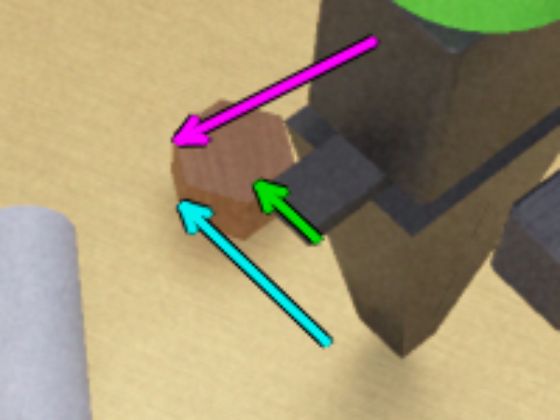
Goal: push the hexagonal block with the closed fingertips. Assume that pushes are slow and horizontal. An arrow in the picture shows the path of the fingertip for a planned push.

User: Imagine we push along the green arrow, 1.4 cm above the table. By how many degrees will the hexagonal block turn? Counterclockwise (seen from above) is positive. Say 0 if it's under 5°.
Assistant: 0
